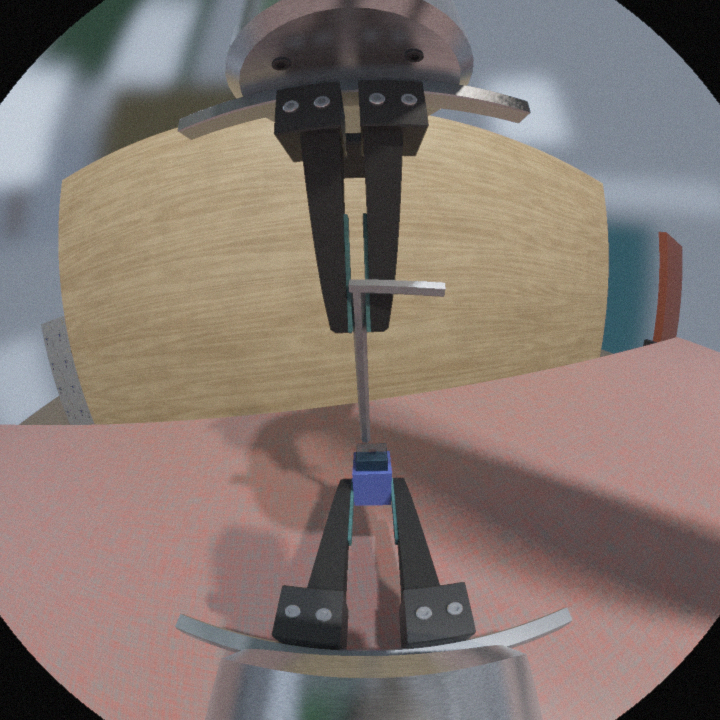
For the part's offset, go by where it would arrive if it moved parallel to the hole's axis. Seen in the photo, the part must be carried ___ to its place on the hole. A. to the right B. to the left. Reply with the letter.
A
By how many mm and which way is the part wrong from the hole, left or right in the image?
2.3 mm left
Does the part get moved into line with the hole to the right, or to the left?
right
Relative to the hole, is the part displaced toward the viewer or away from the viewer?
Away from the viewer
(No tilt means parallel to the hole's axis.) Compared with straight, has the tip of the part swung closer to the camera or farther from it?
farther
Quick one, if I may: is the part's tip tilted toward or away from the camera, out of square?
Away
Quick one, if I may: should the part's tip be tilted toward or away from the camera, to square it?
Toward
